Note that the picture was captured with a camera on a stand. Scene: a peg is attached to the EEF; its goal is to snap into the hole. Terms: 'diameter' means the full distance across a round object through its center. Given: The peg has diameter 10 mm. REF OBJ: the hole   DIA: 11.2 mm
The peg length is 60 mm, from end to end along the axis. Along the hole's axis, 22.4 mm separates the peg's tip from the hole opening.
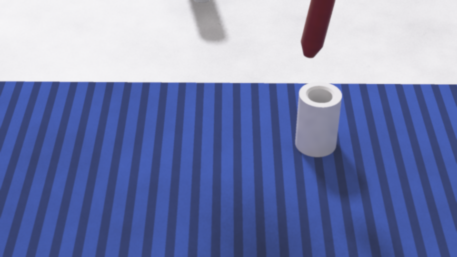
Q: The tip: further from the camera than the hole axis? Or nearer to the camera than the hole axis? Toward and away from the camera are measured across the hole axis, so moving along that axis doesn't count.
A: nearer
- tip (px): [308, 54]
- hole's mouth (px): [320, 94]
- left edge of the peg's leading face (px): [303, 53]
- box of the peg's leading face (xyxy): [303, 51, 314, 58]
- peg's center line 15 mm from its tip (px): [316, 25]
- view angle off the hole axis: 54°
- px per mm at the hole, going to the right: 2.2
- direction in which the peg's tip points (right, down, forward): [-0.15, 0.77, 0.62]
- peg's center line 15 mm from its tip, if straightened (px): [311, 25]
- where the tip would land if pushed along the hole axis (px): [305, 96]
